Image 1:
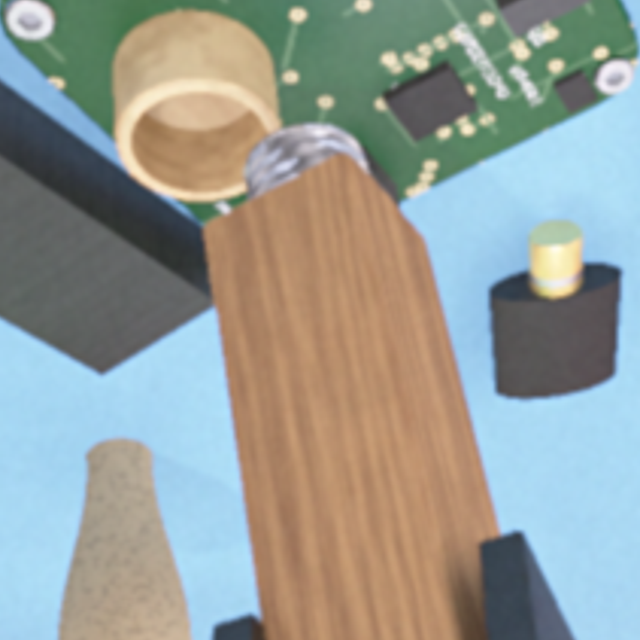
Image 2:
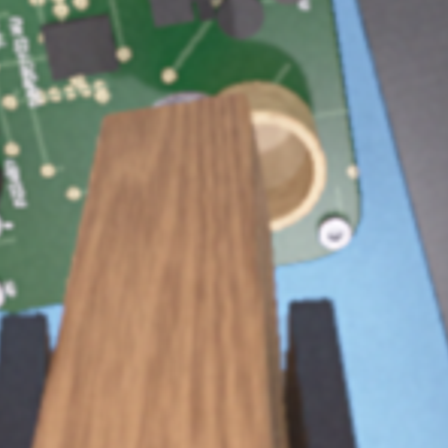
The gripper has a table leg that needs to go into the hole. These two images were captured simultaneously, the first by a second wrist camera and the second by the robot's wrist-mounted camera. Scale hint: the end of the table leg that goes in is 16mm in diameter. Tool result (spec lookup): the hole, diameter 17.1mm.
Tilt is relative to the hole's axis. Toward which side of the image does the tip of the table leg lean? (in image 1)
Left
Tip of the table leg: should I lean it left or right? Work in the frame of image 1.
Right.
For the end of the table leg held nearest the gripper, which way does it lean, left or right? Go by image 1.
right
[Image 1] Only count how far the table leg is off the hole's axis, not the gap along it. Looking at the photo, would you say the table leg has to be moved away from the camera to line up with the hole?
No
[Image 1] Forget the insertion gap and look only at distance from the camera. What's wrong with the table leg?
Too far from the camera.
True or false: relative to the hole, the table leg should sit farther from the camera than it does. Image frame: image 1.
False
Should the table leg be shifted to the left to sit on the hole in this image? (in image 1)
Yes
